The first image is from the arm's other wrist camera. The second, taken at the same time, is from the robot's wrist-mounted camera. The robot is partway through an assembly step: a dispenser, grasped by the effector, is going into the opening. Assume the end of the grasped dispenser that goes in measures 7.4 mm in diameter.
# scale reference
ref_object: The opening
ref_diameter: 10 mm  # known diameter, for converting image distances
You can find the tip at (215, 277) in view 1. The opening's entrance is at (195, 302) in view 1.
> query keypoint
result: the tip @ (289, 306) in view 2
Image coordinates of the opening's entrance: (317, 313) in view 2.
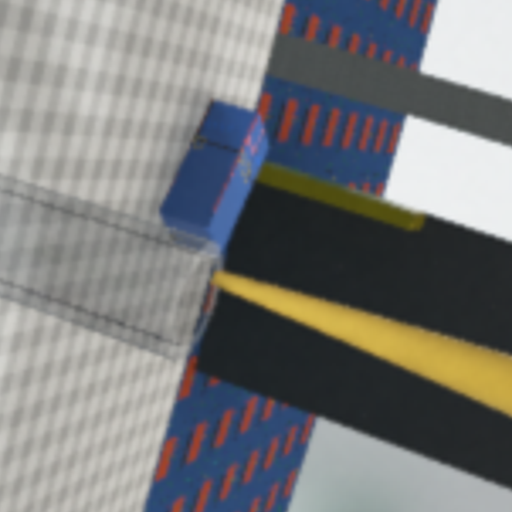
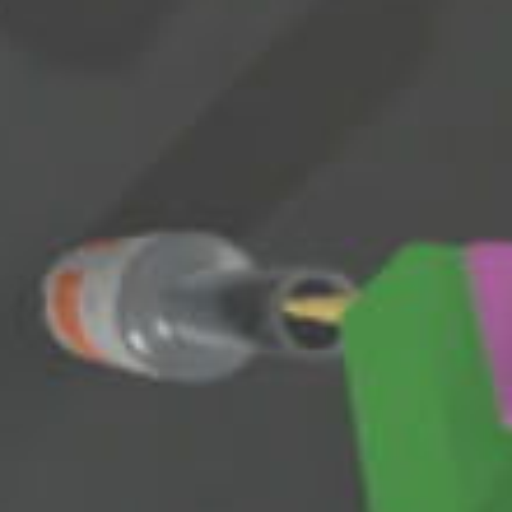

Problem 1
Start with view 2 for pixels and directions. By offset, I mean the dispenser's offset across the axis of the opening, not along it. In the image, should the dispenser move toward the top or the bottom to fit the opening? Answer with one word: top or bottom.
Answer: bottom
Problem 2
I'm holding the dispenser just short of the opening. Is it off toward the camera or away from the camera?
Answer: It's off toward the camera.
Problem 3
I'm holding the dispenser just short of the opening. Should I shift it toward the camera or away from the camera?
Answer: I should shift it away from the camera.
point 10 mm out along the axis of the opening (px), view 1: (282, 332)
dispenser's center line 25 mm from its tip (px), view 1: (446, 360)
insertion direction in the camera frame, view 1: [-0.86, -0.34, 0.38]
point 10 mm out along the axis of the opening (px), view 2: (349, 315)
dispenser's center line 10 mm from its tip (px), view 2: (321, 308)
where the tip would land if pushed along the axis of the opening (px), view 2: (282, 306)
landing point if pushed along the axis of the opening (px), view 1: (193, 269)
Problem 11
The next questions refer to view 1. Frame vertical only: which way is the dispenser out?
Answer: Toward the top
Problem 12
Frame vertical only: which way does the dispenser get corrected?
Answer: Toward the bottom
